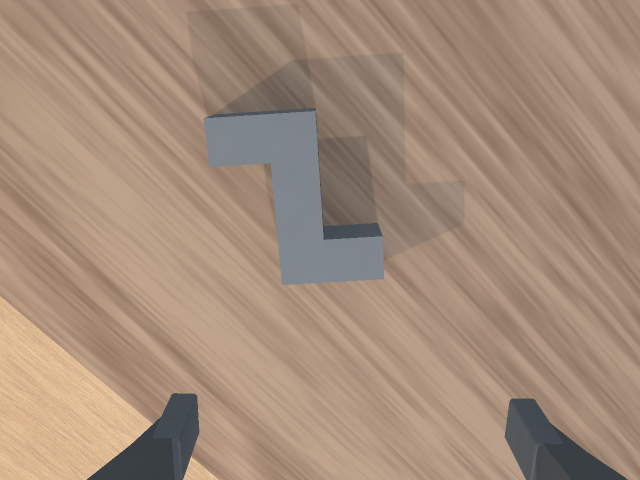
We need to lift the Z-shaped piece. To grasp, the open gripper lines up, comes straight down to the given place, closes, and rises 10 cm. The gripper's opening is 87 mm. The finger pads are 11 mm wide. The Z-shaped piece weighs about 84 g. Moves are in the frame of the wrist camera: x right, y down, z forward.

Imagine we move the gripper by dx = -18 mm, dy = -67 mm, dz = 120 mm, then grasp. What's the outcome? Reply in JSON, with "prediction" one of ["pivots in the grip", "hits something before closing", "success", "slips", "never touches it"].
{"prediction": "never touches it"}

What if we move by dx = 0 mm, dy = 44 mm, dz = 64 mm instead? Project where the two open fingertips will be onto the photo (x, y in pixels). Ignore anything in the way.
(234, 471) and (451, 474)

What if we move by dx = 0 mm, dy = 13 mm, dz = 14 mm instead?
(208, 439) and (490, 443)

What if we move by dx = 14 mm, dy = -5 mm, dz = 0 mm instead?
(247, 394) and (554, 399)

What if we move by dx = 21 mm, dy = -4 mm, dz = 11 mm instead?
(275, 387) and (561, 391)

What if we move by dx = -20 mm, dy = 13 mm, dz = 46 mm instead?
(171, 410) and (408, 413)

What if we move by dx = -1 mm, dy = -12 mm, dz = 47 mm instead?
(224, 340) and (460, 344)

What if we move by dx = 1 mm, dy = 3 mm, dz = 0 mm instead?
(203, 423) and (511, 428)

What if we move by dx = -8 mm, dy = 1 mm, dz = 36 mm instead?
(197, 382) and (446, 386)
